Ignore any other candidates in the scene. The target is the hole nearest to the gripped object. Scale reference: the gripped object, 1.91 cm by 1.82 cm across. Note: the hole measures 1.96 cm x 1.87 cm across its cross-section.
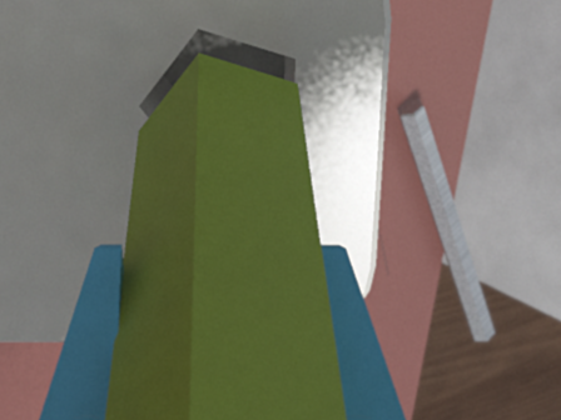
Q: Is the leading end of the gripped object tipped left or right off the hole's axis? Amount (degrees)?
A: Right, 0.6°
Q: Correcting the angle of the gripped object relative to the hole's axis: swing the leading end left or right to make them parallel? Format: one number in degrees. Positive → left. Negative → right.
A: 0.6
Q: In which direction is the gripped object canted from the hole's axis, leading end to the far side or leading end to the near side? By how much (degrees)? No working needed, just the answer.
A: Far side, 0.4°
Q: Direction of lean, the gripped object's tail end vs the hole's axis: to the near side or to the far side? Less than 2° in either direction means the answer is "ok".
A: ok
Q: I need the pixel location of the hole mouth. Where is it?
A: (224,106)
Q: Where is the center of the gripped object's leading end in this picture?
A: (225,127)
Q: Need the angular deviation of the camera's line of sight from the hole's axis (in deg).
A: 22.6°
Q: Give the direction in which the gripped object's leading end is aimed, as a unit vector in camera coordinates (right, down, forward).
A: [0.01, -0.44, 0.90]
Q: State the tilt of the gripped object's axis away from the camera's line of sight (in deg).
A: 23.0°
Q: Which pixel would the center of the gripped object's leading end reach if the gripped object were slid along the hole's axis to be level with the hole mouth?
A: (224,105)
